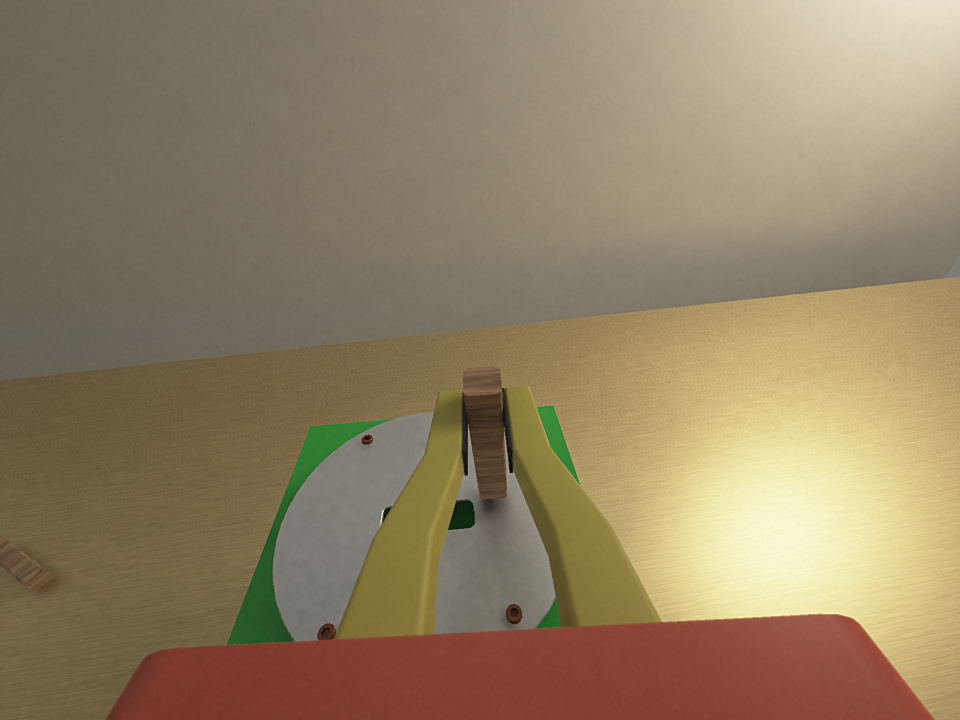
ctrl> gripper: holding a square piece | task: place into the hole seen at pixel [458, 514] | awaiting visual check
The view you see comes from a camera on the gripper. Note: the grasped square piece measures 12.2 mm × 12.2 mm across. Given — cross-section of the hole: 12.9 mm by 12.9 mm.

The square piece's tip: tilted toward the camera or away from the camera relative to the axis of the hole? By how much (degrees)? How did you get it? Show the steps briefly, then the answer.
Tip at (492, 485)
50 mm back along its center line: (485, 413)
If it were straight, that would be at (489, 399)
The difference has a component of 12.5 px toward the camera
At about 1.93 px/mm, that's 12.5 / 1.93 = 6.5 mm
Its back end leans asin(6.5 / 50) = 7° that way, so its tip points away from the camera
Answer: Away, 7 degrees
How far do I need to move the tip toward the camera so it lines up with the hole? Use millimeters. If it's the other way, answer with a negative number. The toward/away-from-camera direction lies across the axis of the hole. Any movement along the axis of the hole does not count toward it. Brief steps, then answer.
Tip at (492, 485), hole at (458, 514)
Gap along the axis ≈ 4.8 mm
Pushed straight in, it lands at (493, 492)
Its miss has a component of 18.3 px away from the camera
Scale that way ≈ 2.03 px/mm
Offset = 18.3 / 2.03 = 9.0 mm
Answer: 9.0
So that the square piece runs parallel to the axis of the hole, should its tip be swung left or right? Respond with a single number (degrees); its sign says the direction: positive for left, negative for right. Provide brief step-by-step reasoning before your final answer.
Tip at (492, 485)
50 mm back along its center line: (485, 413)
If it were straight, that would be at (489, 399)
The difference has a component of 6.0 px left
At about 2.81 px/mm, that's 6.0 / 2.81 = 2.1 mm
Its back end leans asin(2.1 / 50) = 2° that way, so its tip points right
Answer: 2
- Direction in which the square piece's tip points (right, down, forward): [0.07, 0.72, 0.69]
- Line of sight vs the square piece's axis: 29 degrees
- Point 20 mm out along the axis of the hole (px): (454, 484)
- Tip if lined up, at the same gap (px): (457, 507)
